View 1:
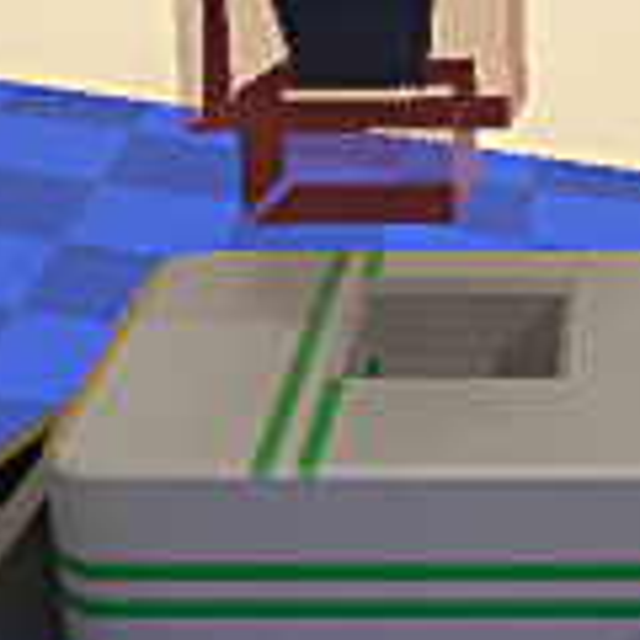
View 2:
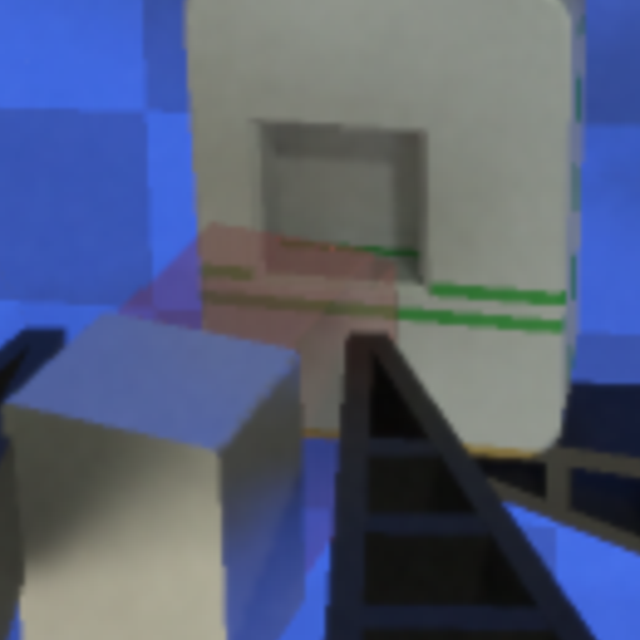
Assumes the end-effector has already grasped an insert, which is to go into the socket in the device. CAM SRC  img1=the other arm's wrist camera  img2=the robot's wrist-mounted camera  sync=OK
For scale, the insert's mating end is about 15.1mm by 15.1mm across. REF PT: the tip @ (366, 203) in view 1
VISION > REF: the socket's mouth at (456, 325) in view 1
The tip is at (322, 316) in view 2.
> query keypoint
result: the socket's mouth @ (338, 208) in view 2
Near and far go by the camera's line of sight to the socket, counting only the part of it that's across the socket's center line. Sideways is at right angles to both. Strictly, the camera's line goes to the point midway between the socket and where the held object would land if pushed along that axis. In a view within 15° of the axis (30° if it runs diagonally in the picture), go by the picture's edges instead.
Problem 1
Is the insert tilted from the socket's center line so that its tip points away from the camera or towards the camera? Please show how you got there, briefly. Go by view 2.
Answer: Tip at (322, 316)
30 mm back along its center line: (173, 494)
If it were straight, that would be at (233, 500)
The difference has a component of 25.6 px away from the camera
At about 10.46 px/mm, that's 25.6 / 10.46 = 2.4 mm
Its tail end leans asin(2.4 / 30) = 5° that way, so its tip points towards the camera
Answer: Towards
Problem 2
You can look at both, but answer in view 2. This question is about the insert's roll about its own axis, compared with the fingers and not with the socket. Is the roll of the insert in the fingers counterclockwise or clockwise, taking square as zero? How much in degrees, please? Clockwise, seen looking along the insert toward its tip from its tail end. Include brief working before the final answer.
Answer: Across its tip, its midline runs from (251, 303) to (394, 331)
Square in the fingers, that would run from (251, 302) to (394, 331)
So it's rolled about 0°
Answer: 0°
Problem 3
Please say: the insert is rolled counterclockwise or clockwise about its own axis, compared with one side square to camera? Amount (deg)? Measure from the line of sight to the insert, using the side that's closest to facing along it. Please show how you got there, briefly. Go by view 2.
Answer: Across its tip, its midline runs from (251, 303) to (394, 331)
Square to the camera, that would run from (263, 266) to (381, 367)
So it's rolled about 35° counterclockwise
Answer: 35° counterclockwise
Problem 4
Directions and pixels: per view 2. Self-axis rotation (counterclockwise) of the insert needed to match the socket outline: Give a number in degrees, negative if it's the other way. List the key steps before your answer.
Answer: Across its tip, its midline runs from (251, 303) to (394, 331)
Matched to the socket, that would run from (251, 304) to (394, 329)
So it's rolled about 1° clockwise
Answer: 1
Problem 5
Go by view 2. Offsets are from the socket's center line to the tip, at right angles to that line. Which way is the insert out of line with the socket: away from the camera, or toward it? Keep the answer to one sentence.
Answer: It is out of line away from the camera.
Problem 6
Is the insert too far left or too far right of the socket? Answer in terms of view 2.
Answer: right
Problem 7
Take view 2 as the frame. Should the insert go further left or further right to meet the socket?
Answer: left
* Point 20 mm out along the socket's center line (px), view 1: (447, 77)
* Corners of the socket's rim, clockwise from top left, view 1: (366, 282), (564, 282), (555, 372), (337, 372)
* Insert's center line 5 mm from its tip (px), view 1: (364, 137)
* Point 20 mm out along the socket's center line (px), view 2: (288, 304)
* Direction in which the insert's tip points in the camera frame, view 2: [0.37, -0.35, 0.86]
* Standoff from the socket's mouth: 10.3 mm
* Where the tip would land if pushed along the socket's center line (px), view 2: (346, 267)
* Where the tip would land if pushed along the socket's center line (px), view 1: (373, 328)
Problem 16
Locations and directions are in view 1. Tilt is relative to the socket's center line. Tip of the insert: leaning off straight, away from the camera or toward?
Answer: Toward
